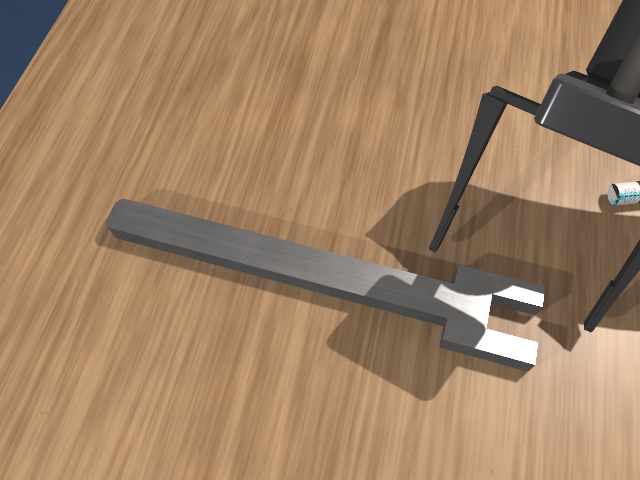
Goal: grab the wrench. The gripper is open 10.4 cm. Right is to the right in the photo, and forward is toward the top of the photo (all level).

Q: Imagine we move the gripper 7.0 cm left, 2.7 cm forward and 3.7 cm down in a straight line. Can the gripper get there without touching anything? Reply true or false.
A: false
